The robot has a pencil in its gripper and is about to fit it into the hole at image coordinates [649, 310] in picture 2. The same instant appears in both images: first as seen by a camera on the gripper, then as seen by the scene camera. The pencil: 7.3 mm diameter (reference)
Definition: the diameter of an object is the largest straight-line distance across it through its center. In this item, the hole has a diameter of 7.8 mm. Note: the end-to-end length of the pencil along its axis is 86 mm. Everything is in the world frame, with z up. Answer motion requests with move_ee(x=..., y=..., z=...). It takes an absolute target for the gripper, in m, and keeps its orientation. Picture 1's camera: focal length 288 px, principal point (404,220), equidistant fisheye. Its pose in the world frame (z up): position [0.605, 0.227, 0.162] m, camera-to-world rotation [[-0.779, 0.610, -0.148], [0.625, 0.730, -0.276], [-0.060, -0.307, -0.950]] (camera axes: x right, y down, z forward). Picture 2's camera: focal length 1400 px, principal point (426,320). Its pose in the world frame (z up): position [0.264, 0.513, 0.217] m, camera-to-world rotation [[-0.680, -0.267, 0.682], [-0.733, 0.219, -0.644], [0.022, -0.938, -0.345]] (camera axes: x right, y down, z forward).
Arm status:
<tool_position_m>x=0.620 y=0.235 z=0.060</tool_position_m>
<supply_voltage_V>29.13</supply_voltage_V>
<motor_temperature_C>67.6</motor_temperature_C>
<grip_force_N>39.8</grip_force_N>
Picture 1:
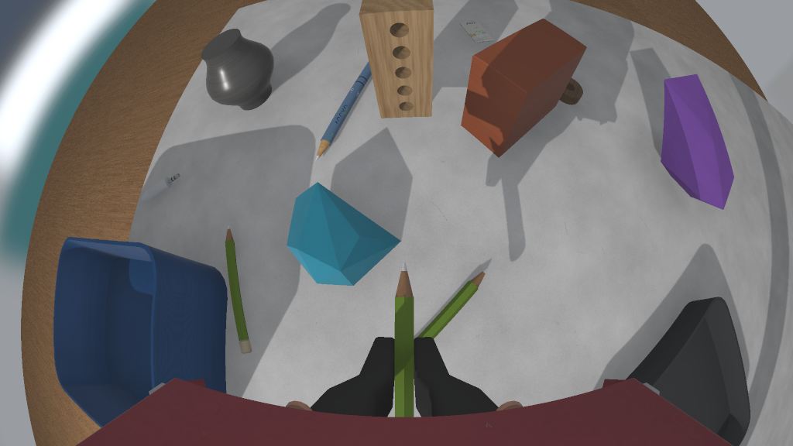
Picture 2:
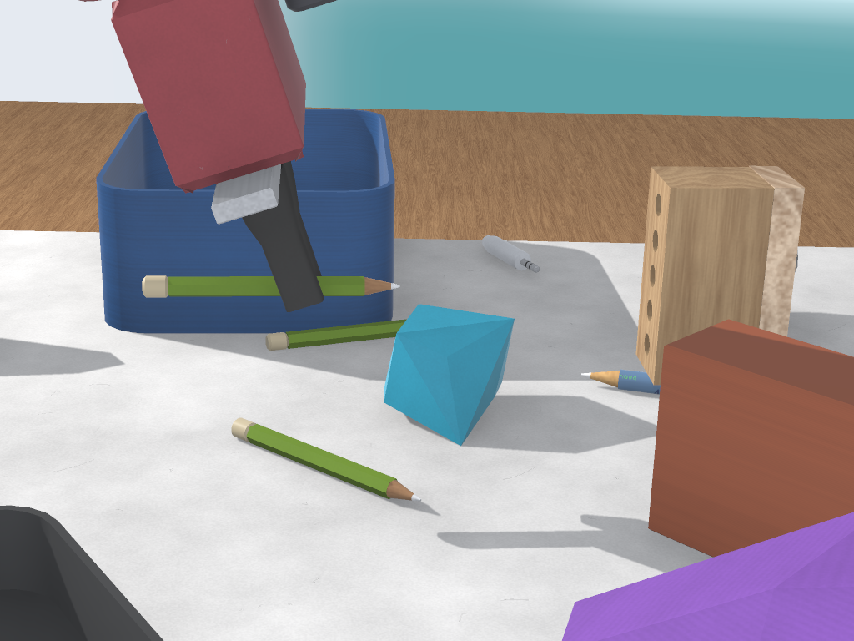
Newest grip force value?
39.8 N
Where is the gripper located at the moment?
x=0.620 y=0.235 z=0.060
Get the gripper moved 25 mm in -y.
move_ee(x=0.620, y=0.210, z=0.060)
